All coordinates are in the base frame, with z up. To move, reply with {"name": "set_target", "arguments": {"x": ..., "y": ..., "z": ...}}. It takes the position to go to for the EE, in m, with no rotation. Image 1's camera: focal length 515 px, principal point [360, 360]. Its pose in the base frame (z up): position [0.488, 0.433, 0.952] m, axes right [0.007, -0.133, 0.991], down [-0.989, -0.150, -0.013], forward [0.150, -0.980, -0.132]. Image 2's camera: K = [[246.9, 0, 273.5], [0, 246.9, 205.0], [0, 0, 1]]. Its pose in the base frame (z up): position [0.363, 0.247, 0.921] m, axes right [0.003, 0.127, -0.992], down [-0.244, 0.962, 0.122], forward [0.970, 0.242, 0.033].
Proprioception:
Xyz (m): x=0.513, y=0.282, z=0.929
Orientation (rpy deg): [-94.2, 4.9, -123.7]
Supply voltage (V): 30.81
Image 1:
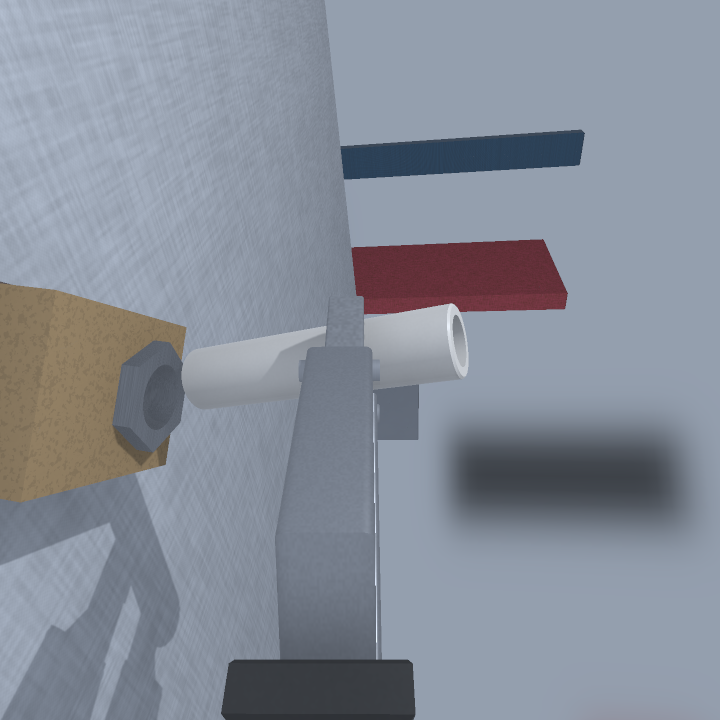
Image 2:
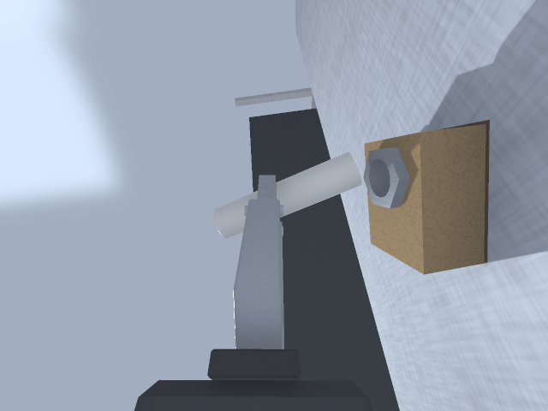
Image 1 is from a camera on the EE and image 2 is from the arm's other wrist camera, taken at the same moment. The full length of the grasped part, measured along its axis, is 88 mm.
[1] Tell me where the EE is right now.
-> x=0.513, y=0.282, z=0.929
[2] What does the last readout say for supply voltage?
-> 30.81 V
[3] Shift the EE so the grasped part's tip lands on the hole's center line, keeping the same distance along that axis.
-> {"name": "set_target", "arguments": {"x": 0.505, "y": 0.288, "z": 0.928}}
